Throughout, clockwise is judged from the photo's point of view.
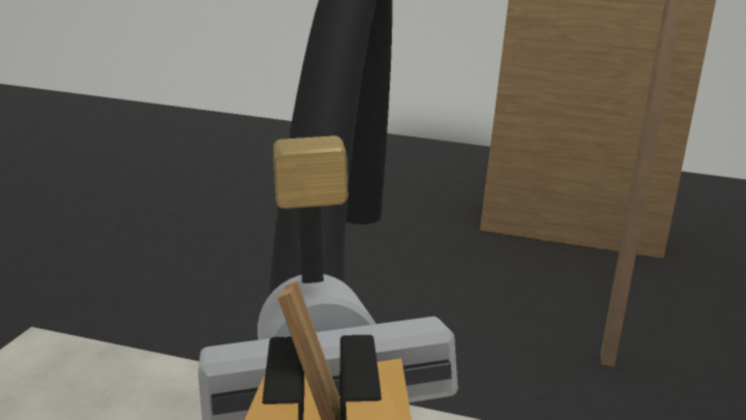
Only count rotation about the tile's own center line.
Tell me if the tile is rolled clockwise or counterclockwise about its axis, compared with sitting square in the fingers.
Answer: counterclockwise
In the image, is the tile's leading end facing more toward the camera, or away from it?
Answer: away
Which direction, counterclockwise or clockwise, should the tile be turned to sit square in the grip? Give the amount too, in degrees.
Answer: 20° clockwise
